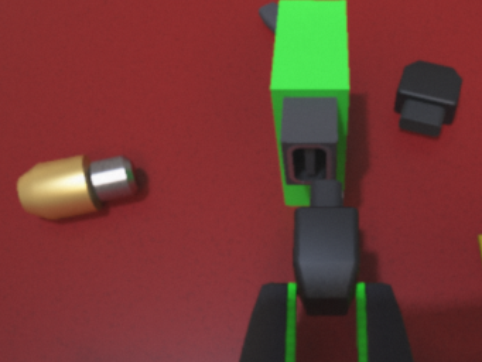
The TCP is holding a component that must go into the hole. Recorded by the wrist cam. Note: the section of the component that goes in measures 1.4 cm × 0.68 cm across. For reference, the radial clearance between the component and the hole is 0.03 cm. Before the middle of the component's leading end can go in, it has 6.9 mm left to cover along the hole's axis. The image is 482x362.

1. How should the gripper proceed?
Move the component 4 mm left and 1 mm closer to the camera. Then guide it straight in.
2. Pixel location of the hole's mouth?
x=309, y=165
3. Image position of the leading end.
x=326, y=195
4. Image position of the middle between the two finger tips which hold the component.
x=326, y=286
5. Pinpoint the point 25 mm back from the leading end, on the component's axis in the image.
x=326, y=303
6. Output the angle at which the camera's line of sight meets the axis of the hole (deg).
58.4°
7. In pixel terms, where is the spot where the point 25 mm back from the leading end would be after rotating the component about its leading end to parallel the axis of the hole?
x=326, y=303
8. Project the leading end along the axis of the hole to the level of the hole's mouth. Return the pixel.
x=326, y=168
